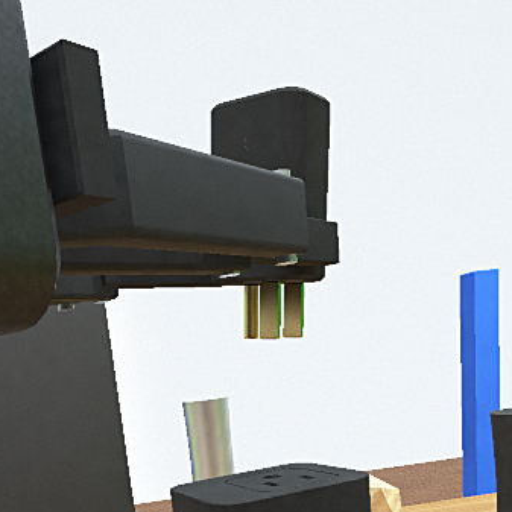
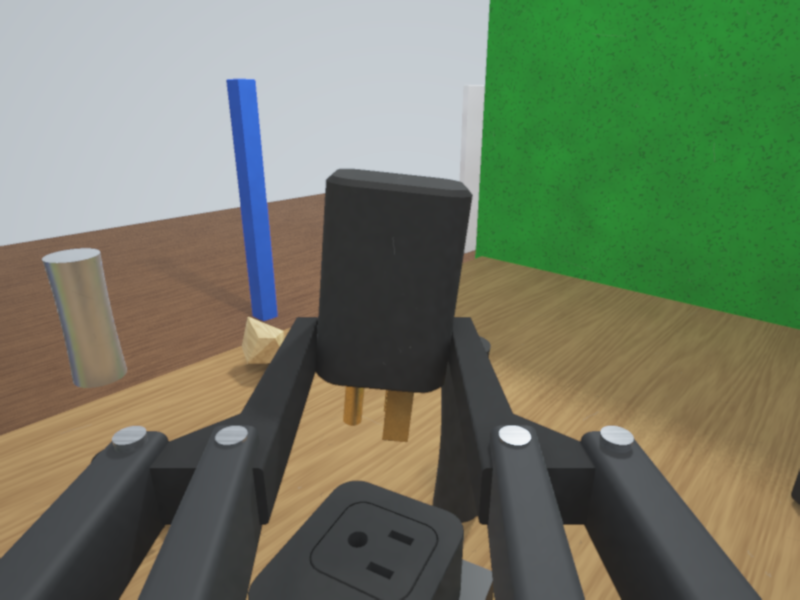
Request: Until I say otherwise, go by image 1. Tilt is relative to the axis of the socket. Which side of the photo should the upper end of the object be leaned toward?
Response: The left.
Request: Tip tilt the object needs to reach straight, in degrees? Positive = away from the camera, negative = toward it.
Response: -2.0°
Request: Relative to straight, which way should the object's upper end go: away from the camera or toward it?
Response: Its upper end should go away from the camera.
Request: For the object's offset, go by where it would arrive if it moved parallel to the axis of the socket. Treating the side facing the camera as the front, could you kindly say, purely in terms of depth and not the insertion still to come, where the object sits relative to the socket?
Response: In front of it
